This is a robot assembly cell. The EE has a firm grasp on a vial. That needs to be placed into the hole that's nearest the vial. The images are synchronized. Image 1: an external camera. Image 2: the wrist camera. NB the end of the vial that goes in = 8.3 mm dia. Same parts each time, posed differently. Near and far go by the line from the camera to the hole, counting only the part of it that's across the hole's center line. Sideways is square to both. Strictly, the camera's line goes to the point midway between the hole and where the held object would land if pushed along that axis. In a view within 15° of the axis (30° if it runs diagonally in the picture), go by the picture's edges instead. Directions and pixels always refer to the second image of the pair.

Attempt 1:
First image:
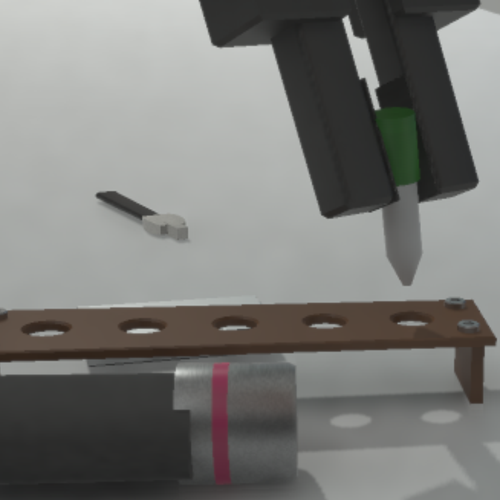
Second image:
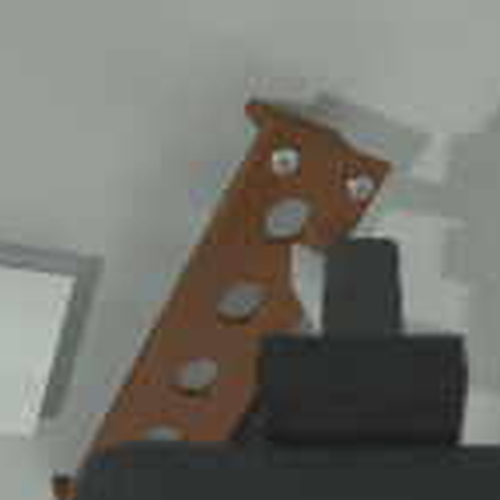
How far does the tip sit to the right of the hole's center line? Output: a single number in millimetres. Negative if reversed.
-1.6
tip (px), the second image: (297, 247)

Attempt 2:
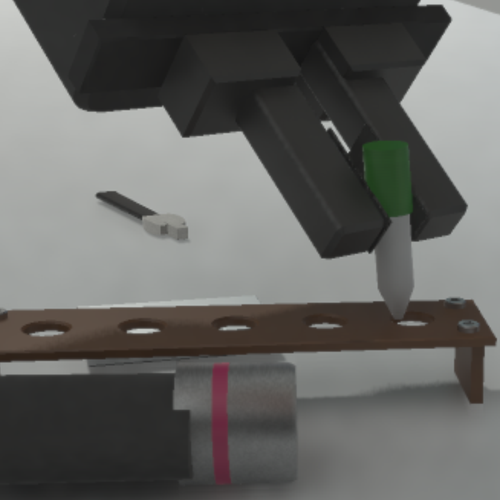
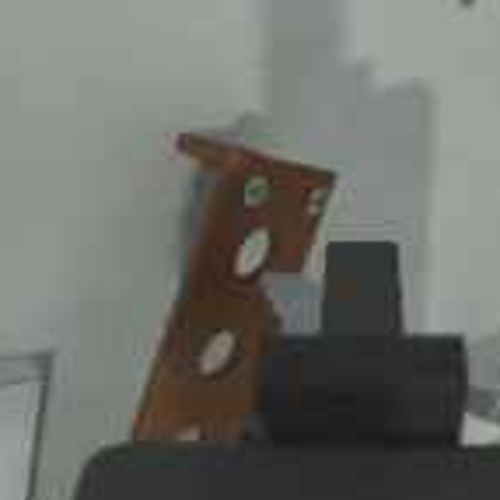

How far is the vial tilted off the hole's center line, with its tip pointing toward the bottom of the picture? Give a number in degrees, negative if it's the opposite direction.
-4

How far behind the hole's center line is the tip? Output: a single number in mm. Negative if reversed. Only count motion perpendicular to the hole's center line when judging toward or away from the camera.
+2.9

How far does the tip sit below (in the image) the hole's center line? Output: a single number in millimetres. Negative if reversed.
+2.7
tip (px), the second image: (262, 275)
